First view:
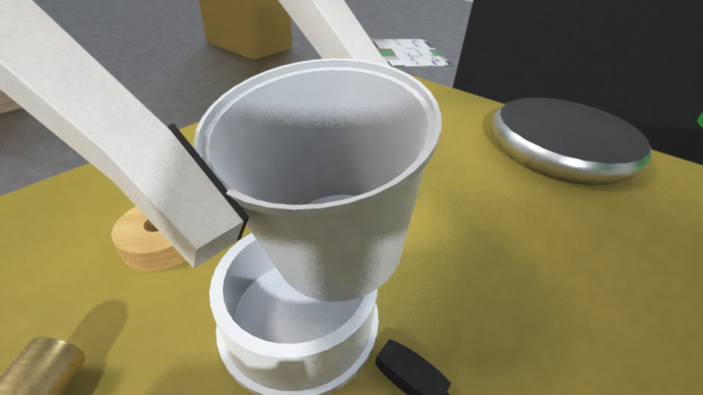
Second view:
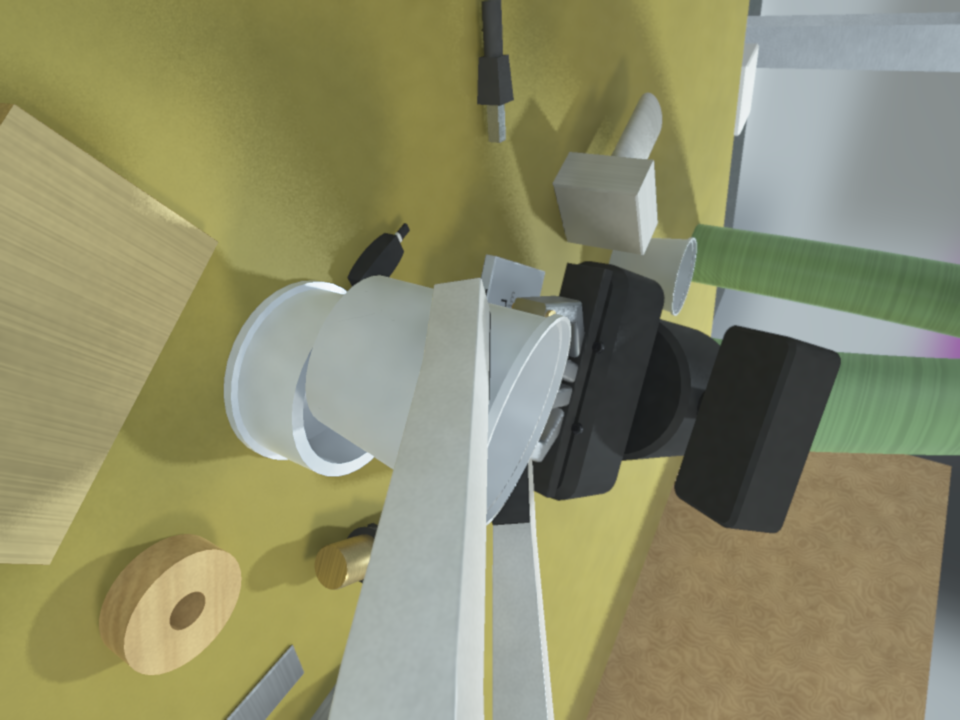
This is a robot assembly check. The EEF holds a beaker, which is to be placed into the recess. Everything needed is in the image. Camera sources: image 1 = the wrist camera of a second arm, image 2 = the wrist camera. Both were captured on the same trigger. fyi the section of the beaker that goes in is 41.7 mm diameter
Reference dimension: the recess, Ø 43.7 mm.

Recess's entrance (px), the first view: (296, 276)
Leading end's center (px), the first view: (338, 241)
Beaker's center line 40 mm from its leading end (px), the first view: (322, 146)
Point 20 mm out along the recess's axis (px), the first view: (292, 230)
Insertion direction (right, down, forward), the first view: [-0.05, 0.77, 0.63]
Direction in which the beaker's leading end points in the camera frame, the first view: [0.07, 0.67, 0.74]
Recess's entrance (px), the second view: (360, 390)
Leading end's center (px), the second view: (359, 351)
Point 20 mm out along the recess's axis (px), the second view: (417, 410)
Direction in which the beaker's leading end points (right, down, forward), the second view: [-0.88, -0.36, 0.31]
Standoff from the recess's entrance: 5.0 mm
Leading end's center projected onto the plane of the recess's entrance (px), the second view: (344, 346)
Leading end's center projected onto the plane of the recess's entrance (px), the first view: (338, 252)

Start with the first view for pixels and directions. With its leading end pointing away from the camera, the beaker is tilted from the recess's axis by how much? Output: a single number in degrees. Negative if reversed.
8

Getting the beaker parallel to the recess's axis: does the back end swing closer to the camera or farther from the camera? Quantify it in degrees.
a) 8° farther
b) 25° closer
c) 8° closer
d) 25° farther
a

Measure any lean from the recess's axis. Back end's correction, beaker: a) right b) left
a

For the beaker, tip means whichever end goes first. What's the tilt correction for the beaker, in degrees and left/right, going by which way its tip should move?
8° left

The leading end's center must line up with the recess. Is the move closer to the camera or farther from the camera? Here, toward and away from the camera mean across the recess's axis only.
Closer

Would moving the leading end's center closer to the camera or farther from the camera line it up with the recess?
Closer

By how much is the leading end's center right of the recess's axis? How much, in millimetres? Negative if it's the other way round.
13.5

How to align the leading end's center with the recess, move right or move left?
Left

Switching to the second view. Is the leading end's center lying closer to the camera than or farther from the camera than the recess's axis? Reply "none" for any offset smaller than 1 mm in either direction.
Closer
